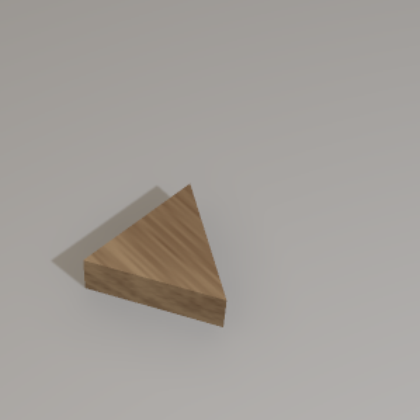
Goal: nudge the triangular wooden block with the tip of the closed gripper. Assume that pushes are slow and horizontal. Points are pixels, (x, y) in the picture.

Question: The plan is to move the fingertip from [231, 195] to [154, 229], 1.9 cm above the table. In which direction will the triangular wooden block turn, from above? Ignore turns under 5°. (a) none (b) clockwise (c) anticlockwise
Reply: c

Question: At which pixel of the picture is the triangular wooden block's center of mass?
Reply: [166, 260]

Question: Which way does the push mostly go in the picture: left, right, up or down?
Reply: left
